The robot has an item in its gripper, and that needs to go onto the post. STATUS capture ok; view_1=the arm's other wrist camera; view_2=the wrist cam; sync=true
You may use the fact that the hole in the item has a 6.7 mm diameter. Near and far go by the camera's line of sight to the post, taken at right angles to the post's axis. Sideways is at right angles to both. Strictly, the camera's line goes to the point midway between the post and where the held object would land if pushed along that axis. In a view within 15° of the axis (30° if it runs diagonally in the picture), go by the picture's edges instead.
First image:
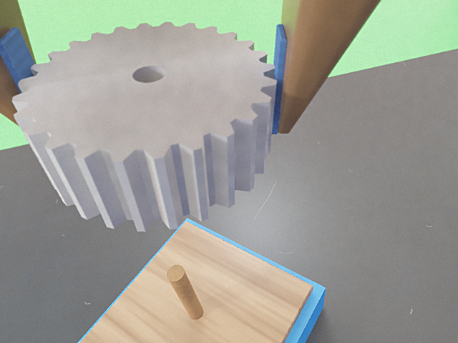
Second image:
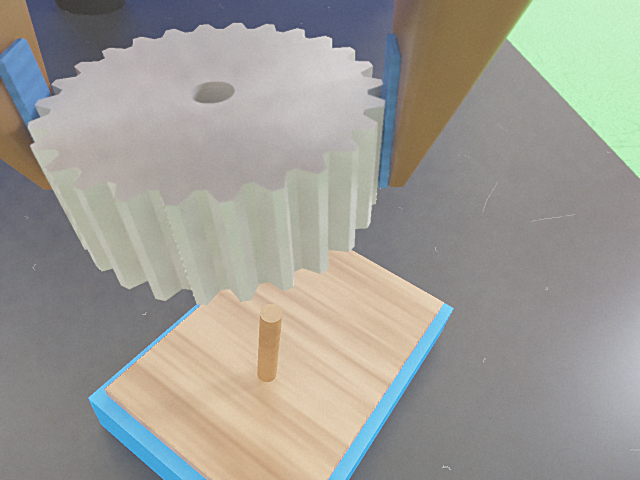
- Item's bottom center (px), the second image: (230, 188)
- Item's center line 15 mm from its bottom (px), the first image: (152, 89)
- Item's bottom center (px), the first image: (163, 143)
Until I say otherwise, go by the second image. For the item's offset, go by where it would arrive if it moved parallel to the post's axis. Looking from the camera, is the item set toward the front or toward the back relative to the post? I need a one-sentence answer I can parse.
It is set toward the front.
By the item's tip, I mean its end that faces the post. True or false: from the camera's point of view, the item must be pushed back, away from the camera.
True
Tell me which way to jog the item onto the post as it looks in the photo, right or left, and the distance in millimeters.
Right, 9.2 millimeters
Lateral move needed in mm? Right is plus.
9.2 mm
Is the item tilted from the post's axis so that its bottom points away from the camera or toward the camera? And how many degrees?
Toward, 1°
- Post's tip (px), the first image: (175, 272)
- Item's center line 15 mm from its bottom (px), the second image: (216, 112)
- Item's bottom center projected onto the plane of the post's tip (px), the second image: (234, 337)
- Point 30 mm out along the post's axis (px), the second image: (277, 231)
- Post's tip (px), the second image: (271, 313)
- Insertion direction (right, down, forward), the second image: [-0.12, 0.68, 0.72]
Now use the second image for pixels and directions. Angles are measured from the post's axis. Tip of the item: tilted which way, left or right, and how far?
8° to the right
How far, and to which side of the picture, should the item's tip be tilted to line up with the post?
8° to the left
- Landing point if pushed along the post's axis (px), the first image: (202, 249)
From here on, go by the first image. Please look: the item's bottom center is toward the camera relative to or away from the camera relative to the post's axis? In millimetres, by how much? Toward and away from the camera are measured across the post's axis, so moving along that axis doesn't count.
Away, 3.7 mm
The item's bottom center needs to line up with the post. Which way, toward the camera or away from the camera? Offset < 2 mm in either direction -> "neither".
Toward
